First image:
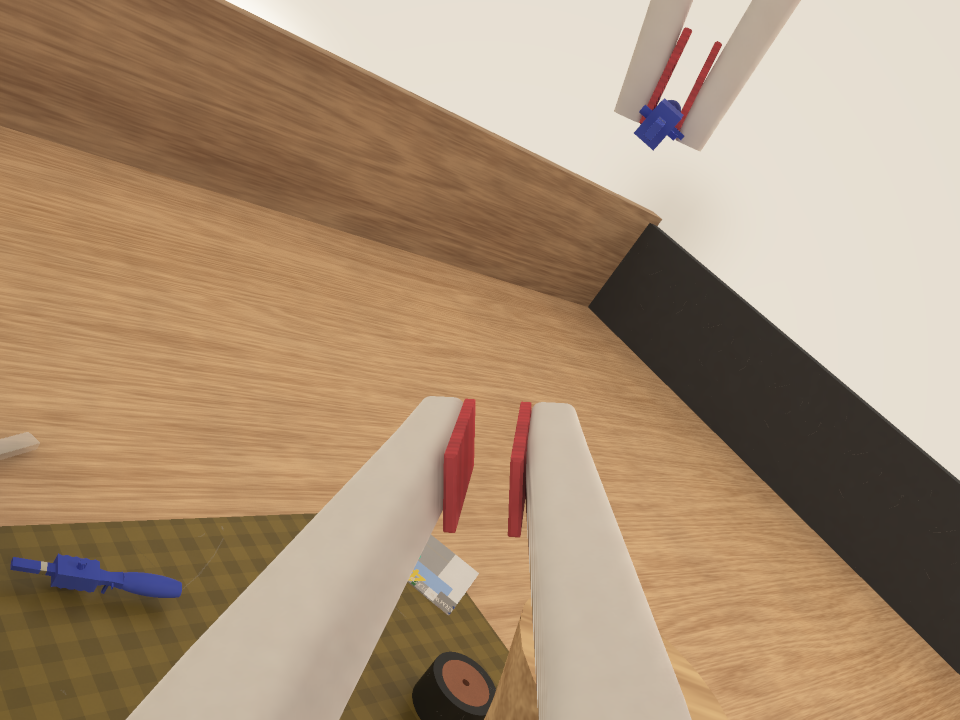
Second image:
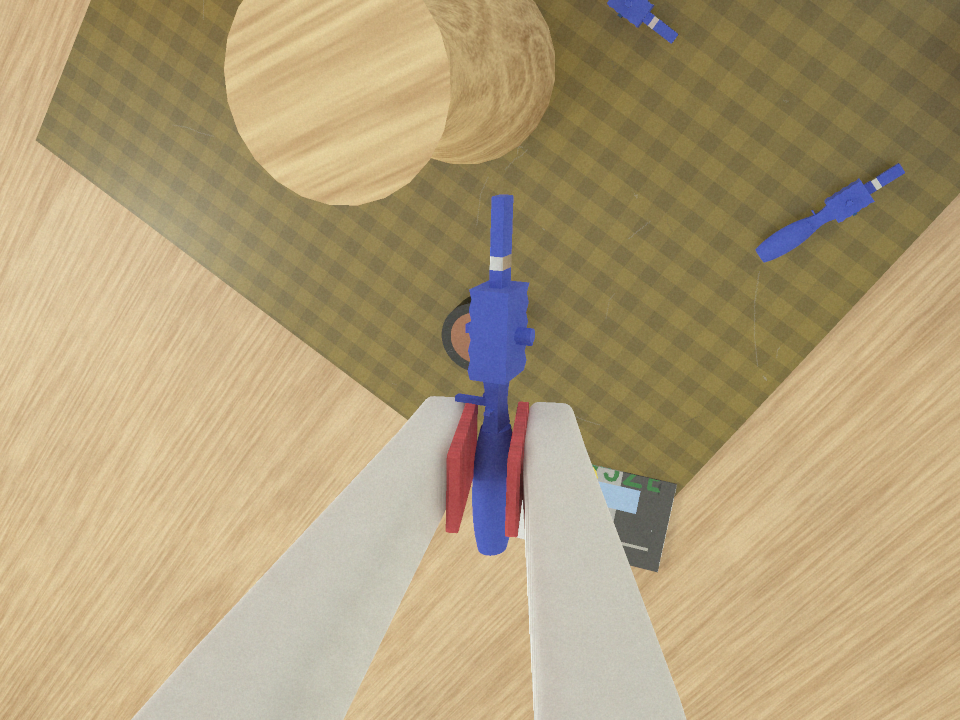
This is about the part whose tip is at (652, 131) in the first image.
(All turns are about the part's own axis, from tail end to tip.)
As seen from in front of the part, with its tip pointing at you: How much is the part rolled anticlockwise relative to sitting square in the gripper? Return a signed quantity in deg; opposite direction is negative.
-16

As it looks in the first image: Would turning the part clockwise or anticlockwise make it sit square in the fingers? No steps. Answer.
anticlockwise
